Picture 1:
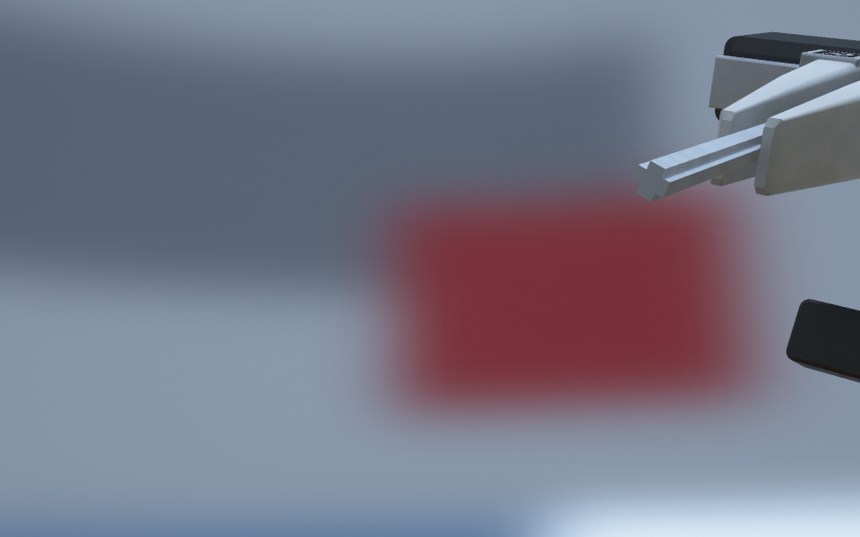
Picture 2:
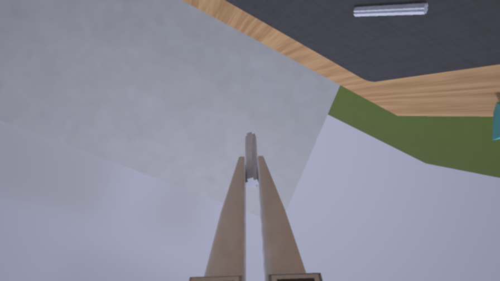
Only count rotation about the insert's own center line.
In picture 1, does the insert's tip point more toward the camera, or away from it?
Toward

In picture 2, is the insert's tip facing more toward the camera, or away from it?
Away

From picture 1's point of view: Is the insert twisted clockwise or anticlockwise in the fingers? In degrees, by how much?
Clockwise, 17 degrees

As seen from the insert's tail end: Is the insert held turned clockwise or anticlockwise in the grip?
Anticlockwise

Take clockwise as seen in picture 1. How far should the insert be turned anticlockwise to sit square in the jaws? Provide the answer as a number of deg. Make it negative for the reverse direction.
+17
